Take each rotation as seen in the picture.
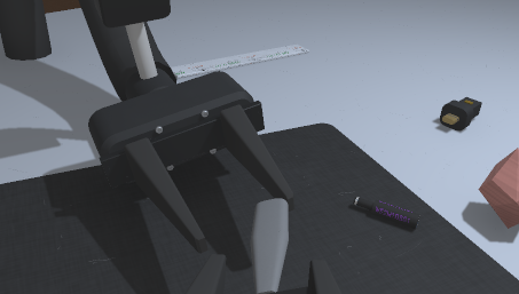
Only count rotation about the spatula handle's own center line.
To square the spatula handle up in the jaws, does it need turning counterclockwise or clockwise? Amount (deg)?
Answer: clockwise, 15°

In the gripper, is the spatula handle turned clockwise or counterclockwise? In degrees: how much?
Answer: counterclockwise, 15°
